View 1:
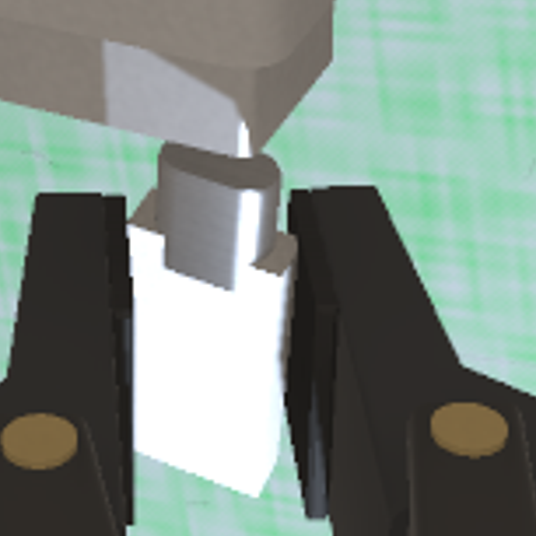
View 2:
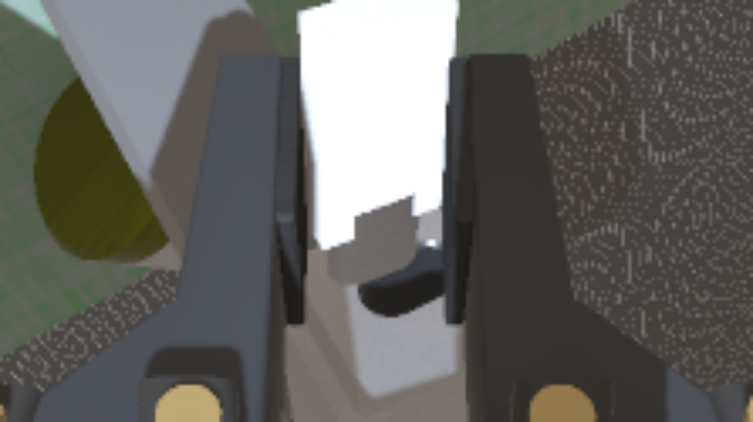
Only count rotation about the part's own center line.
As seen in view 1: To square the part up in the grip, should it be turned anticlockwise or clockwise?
anticlockwise
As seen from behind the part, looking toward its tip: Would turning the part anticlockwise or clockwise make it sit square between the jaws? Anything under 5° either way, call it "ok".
clockwise
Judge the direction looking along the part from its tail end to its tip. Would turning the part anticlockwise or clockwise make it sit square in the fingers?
clockwise
